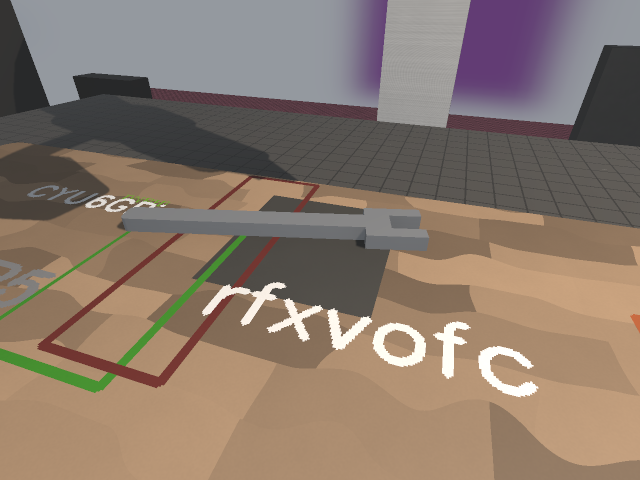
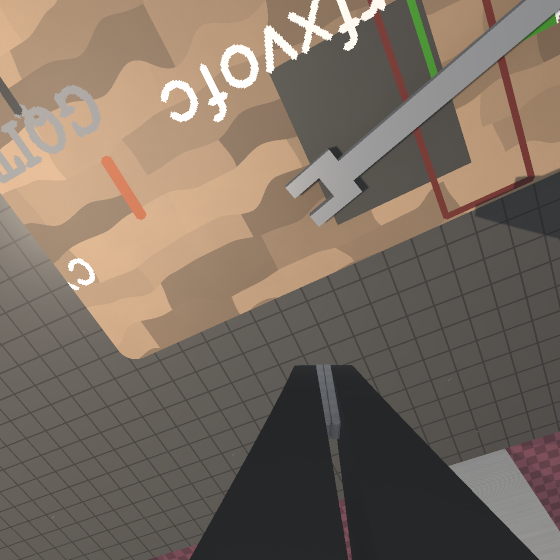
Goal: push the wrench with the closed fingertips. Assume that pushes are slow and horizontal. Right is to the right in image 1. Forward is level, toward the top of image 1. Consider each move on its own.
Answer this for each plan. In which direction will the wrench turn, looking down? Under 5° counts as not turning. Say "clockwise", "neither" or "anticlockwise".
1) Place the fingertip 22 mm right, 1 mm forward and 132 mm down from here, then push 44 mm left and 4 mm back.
neither
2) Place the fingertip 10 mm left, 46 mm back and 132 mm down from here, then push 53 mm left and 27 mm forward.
neither
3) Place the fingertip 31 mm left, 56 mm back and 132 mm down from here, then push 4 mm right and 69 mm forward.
anticlockwise
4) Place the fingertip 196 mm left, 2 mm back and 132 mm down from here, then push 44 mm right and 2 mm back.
neither
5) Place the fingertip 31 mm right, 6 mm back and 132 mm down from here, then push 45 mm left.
neither
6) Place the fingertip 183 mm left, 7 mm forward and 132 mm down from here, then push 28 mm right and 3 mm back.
neither
